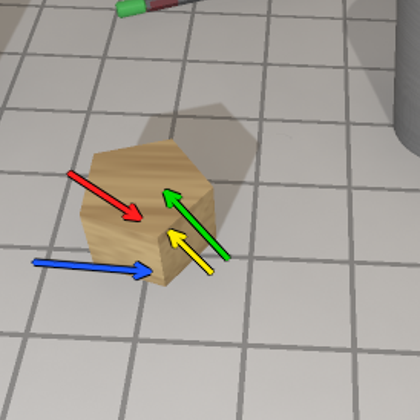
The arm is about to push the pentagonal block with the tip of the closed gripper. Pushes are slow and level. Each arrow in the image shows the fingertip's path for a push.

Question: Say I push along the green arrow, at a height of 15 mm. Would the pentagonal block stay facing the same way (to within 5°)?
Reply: No.
